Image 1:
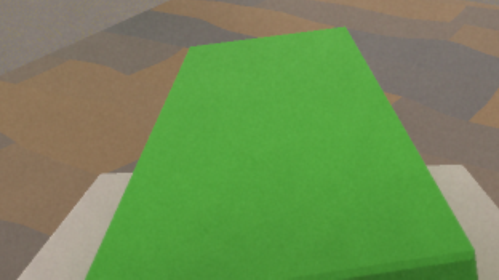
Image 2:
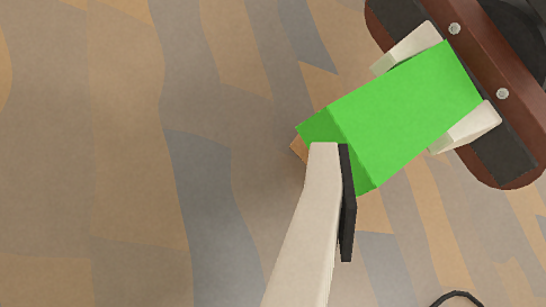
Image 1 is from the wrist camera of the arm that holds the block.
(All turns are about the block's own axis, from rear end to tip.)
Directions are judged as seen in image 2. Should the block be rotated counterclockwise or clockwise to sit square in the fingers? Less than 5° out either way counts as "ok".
counterclockwise
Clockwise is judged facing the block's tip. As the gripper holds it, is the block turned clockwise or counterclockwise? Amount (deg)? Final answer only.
clockwise, 6°
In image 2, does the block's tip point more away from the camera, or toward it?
toward
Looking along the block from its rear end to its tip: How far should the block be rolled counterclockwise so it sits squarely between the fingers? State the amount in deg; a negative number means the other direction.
-6
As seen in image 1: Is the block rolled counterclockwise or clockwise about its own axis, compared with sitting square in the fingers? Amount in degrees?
counterclockwise, 6°
